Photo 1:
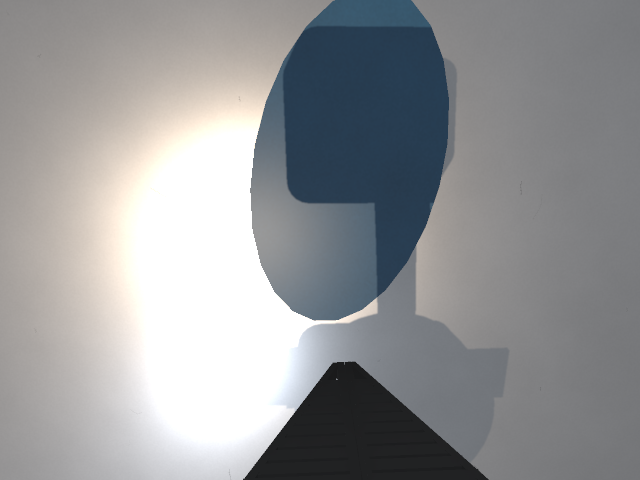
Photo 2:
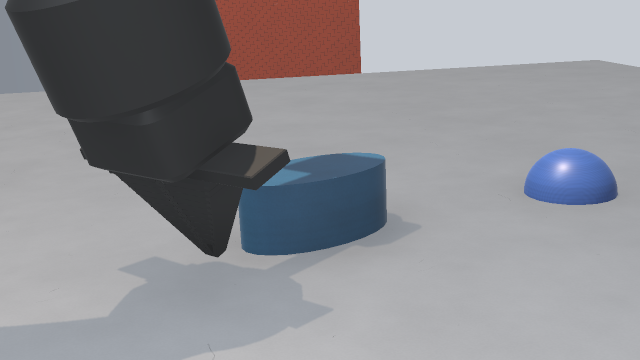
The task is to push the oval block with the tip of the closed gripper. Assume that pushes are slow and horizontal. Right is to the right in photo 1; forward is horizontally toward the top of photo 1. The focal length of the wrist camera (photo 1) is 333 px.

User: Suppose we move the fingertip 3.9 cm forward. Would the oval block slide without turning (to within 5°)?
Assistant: Yes.

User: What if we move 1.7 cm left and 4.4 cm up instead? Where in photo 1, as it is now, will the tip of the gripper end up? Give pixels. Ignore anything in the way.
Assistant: [290, 466]

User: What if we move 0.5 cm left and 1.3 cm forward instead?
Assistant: [330, 333]

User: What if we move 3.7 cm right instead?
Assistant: [444, 365]

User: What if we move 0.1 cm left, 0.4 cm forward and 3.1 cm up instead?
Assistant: [350, 415]
